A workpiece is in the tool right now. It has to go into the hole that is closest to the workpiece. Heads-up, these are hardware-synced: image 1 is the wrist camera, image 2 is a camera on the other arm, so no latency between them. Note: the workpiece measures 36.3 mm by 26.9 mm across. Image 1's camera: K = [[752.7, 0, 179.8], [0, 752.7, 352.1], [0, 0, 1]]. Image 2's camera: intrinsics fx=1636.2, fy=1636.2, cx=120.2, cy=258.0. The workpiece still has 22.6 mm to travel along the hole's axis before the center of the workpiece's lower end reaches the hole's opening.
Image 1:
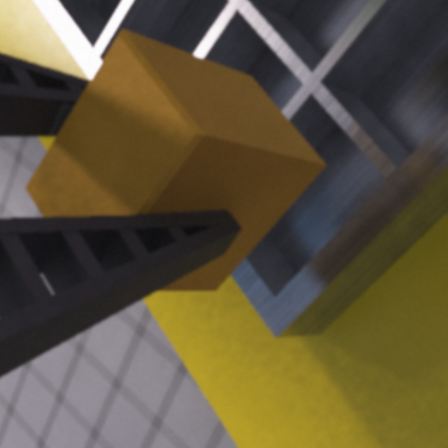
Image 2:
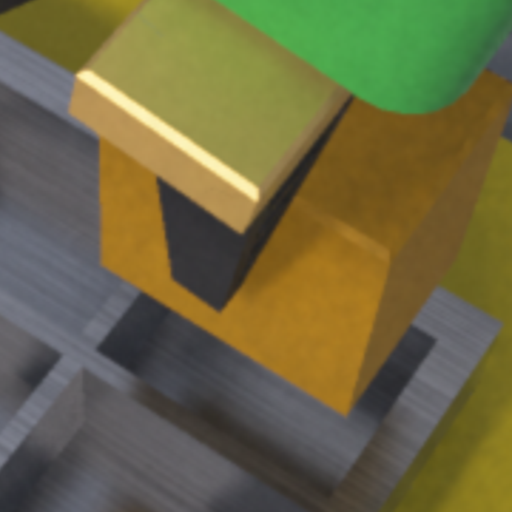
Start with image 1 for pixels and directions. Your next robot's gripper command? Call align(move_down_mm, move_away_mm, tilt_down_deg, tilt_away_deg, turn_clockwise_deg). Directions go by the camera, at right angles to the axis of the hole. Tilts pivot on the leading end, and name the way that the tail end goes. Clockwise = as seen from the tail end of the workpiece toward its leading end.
align(0.1, 0.1, 0, 0, 0)

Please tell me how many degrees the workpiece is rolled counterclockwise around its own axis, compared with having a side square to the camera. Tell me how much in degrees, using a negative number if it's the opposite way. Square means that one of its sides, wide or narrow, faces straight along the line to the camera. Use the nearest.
-35
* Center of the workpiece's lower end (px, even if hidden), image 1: (235, 187)
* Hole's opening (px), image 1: (292, 197)
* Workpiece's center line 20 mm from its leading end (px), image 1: (173, 176)
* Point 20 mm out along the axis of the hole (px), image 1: (242, 188)
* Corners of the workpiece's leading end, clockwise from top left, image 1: (253, 83), (323, 166), (218, 285), (161, 204)
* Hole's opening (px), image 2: (266, 345)
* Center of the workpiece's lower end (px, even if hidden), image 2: (278, 265)
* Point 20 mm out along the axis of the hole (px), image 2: (277, 275)
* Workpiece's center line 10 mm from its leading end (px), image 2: (285, 225)
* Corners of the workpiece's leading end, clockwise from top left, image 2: (220, 133), (445, 263), (342, 410), (111, 267)
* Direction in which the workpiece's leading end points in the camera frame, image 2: [0.00, 0.49, 0.87]
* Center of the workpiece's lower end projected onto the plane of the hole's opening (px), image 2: (265, 344)
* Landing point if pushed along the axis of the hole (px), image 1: (292, 197)

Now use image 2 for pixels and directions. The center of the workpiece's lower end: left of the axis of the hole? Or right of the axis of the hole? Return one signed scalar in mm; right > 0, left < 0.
-0.1
